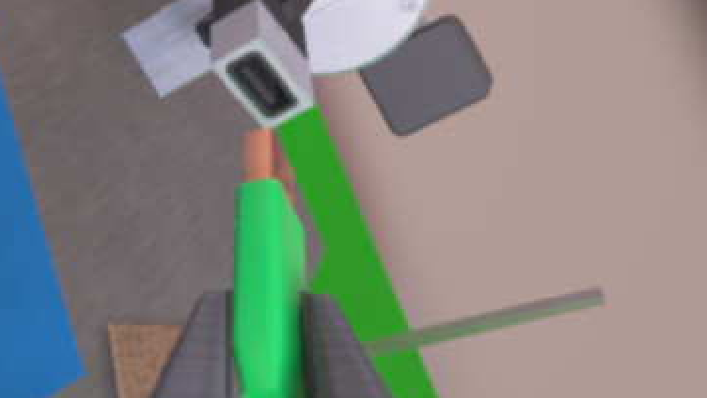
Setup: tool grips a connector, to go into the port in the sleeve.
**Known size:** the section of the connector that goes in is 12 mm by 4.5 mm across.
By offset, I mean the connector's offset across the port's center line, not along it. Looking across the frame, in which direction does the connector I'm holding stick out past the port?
To the right.

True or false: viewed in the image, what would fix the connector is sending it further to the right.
False

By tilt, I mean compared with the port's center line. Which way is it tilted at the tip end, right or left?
right

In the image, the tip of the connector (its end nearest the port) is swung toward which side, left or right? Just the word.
right

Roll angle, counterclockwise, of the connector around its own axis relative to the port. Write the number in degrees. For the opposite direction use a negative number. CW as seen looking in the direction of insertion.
-13

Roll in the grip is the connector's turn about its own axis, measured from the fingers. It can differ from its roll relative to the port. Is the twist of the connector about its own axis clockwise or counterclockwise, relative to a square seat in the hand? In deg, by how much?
21° counterclockwise

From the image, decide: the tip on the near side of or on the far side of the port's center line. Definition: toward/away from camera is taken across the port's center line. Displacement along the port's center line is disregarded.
far side

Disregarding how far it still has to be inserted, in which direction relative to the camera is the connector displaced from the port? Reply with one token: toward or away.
away

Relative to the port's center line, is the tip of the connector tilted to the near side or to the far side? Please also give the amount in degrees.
6° to the near side

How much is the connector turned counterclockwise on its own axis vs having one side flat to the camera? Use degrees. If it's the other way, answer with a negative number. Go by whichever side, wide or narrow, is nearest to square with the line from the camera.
19

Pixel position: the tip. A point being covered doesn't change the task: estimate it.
(269, 152)

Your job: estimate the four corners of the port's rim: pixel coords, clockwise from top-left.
(230, 68), (255, 55), (293, 102), (269, 114)

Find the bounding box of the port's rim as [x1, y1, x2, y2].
[230, 55, 293, 114]

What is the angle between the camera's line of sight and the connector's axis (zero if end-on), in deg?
47

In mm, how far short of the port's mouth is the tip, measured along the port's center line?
13 mm
